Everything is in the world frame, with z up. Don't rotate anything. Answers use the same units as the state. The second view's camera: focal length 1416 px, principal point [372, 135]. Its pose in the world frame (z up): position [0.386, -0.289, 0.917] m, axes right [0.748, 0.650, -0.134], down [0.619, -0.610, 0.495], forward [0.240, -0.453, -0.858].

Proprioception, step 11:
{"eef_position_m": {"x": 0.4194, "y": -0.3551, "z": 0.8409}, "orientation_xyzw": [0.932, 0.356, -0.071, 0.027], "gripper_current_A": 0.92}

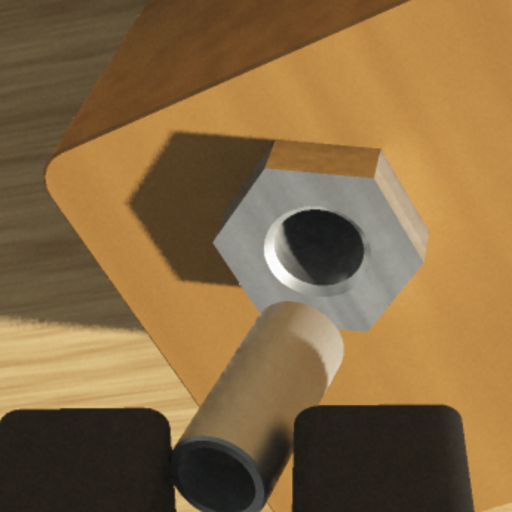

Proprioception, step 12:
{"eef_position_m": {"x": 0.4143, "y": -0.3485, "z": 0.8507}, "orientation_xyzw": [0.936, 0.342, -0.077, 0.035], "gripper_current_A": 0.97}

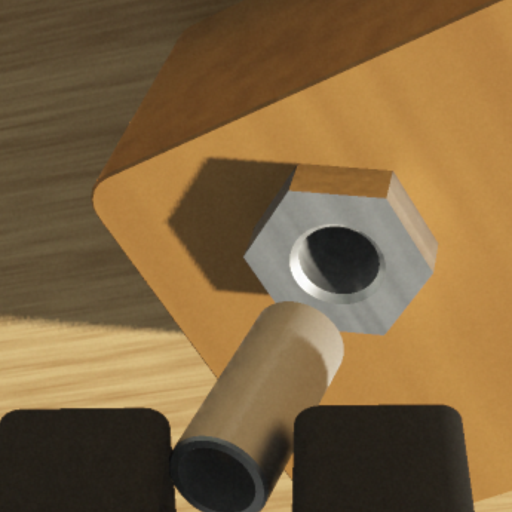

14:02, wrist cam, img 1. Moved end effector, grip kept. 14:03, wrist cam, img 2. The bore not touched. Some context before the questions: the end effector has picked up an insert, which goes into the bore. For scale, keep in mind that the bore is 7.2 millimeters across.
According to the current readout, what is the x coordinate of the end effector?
0.4143
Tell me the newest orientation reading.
[0.936, 0.342, -0.077, 0.035]
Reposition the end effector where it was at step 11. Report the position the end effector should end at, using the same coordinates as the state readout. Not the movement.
{"x": 0.4194, "y": -0.3551, "z": 0.8409}
